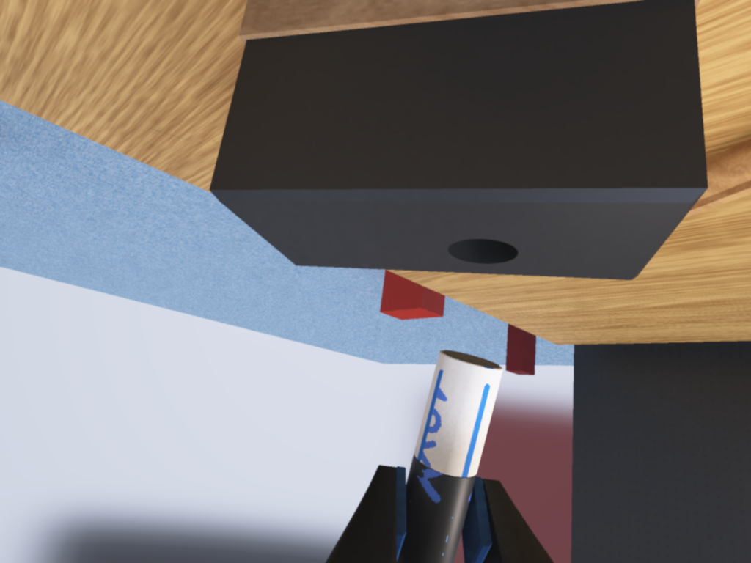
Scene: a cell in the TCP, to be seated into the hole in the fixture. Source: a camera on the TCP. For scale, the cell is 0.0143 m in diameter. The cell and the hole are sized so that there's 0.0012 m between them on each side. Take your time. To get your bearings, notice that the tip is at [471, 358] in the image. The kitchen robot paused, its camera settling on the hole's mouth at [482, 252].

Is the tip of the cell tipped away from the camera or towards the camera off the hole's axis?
towards
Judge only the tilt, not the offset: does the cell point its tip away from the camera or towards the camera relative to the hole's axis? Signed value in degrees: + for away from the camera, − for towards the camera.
-16
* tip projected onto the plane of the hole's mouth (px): [479, 246]
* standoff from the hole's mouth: 26.7 mm
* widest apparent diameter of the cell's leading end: 66 px
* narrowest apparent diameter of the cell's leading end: 8 px
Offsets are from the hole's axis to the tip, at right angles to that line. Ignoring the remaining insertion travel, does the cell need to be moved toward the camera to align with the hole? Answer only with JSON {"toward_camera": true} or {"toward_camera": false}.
{"toward_camera": false}
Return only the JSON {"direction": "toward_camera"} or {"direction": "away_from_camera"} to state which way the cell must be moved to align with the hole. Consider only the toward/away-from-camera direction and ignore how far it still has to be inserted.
{"direction": "away_from_camera"}
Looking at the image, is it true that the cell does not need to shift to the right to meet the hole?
No
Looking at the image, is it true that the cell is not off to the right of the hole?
Yes
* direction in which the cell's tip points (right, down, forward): [0.24, -0.97, -0.02]
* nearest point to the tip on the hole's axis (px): [474, 361]
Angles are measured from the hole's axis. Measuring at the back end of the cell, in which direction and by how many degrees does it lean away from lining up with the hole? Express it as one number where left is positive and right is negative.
+10°
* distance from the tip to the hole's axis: 3.6 mm
